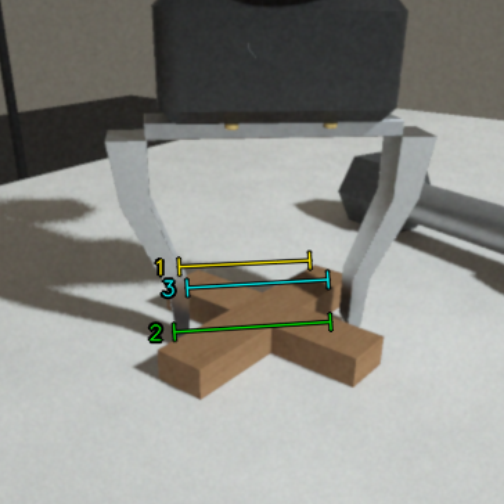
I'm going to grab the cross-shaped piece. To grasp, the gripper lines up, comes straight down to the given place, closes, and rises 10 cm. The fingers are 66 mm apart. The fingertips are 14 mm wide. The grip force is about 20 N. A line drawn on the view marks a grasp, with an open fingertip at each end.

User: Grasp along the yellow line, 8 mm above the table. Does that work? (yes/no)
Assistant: no
